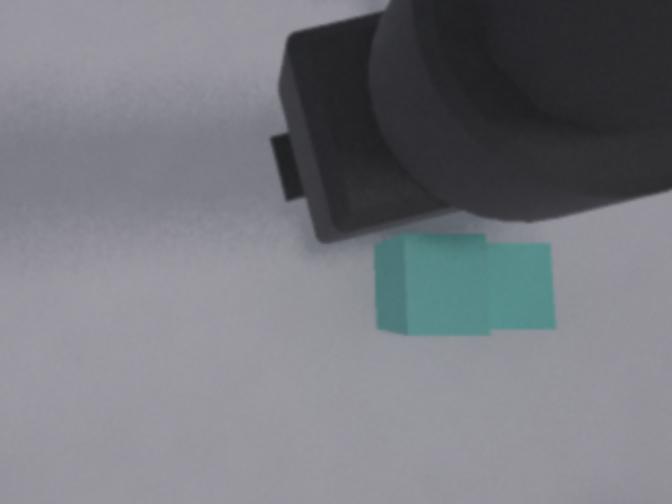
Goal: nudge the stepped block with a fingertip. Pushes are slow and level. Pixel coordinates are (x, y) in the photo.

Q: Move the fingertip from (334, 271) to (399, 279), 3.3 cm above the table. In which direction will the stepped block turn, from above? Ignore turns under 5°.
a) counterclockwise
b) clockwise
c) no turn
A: c
